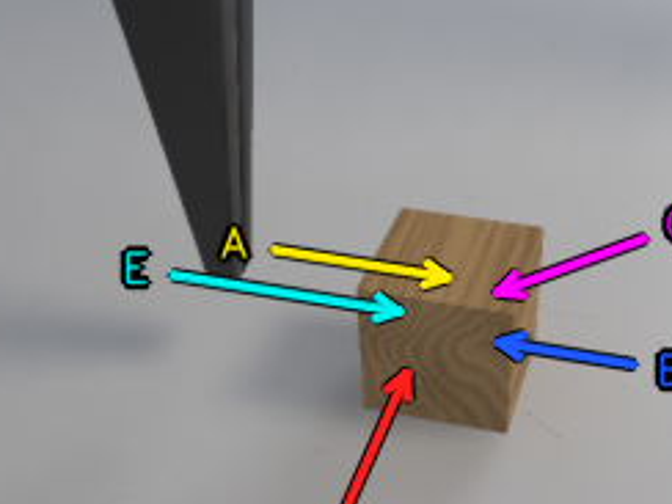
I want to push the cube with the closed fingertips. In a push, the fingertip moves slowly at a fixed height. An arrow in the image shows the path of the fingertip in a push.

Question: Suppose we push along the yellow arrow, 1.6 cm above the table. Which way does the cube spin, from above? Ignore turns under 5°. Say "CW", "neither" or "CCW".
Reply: CW
